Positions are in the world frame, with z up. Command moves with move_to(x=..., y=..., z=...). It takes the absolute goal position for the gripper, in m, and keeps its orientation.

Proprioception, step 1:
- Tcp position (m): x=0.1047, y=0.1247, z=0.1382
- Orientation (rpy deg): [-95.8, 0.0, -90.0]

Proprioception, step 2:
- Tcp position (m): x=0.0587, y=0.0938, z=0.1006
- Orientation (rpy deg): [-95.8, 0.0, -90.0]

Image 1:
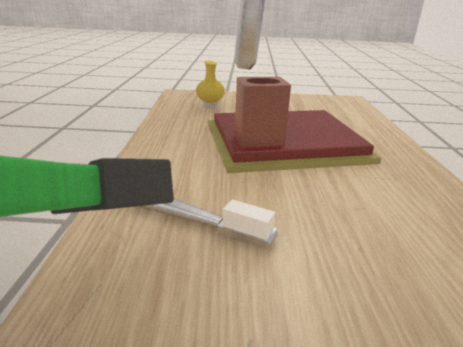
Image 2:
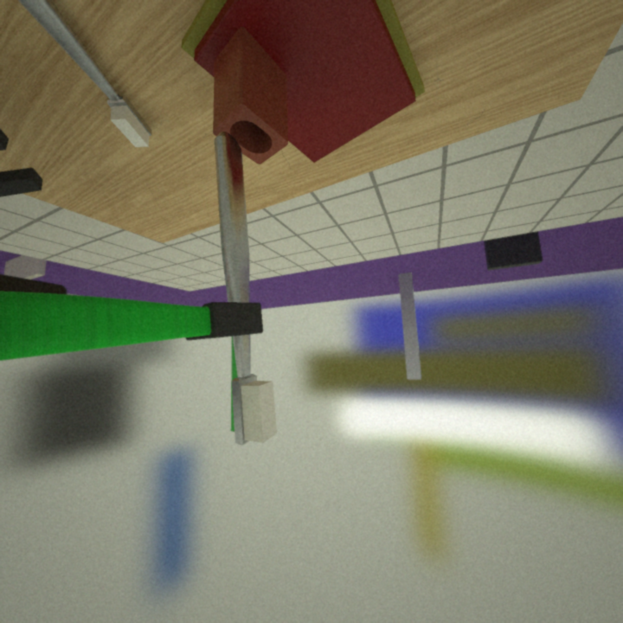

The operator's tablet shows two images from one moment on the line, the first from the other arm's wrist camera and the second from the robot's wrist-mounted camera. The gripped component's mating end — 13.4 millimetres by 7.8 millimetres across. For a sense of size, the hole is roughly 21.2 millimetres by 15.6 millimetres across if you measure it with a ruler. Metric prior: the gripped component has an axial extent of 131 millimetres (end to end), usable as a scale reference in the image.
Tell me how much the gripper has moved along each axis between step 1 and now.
x=-0.0460, y=-0.0309, z=-0.0376
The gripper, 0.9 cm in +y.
move_to(x=0.0587, y=0.1028, z=0.1006)
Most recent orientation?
[-95.8, 0.0, -90.0]
